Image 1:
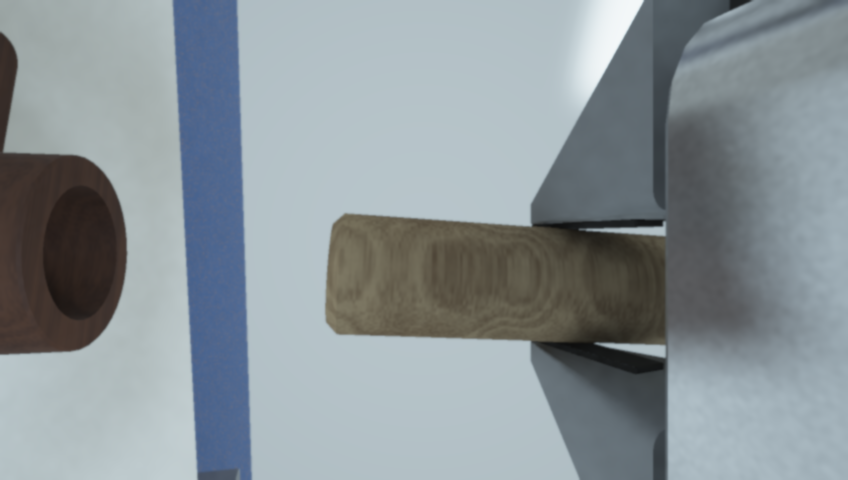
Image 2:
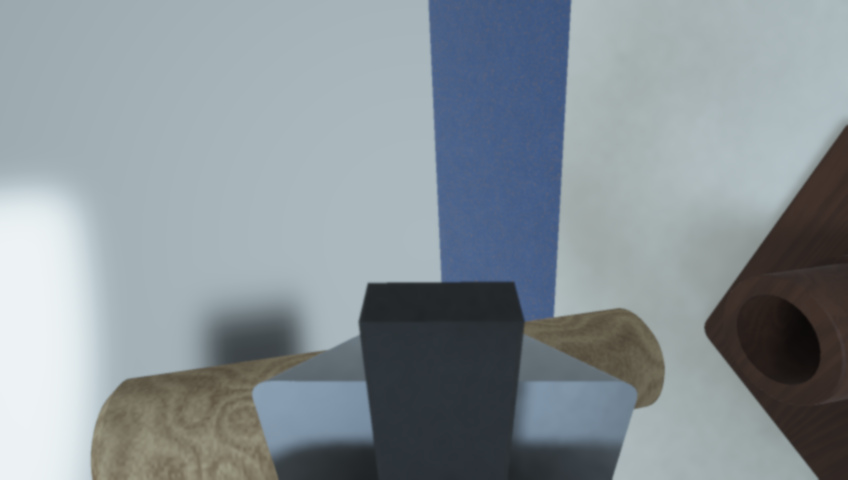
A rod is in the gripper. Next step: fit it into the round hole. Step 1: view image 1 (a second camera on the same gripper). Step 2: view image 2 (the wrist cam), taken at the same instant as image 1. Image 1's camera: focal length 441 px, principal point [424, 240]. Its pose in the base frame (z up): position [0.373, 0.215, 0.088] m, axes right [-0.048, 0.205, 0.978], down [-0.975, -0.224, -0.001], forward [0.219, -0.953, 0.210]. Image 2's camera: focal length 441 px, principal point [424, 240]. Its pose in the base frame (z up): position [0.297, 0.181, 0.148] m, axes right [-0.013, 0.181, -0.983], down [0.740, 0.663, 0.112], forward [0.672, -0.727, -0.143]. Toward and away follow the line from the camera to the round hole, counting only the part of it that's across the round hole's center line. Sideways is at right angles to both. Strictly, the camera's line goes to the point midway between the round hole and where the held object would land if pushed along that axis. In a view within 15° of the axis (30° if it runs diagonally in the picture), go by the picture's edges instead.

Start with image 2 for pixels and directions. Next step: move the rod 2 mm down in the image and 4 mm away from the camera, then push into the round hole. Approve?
No. Swing the rod's tail end 5 deg away from the camera, pivoting on its tip. Then make that move, and slide it straight in.

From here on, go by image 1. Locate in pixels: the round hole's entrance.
[85, 252]

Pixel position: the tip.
[330, 272]

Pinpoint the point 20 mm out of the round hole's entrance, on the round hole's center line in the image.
[213, 251]

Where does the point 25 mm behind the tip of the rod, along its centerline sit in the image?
[462, 279]

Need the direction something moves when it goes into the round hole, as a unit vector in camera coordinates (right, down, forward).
[-0.98, 0.00, -0.21]

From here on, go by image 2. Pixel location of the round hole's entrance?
[774, 338]

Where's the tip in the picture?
[634, 355]

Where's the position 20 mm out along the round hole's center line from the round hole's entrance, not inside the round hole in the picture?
[703, 350]

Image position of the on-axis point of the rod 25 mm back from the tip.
[537, 372]

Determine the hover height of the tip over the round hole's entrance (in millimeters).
40

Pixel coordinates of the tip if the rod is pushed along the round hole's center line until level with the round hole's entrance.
[785, 330]

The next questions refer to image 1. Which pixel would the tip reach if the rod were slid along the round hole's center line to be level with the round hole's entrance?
[80, 276]

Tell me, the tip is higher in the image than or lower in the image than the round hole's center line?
Lower

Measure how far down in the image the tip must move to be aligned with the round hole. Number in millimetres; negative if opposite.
-4
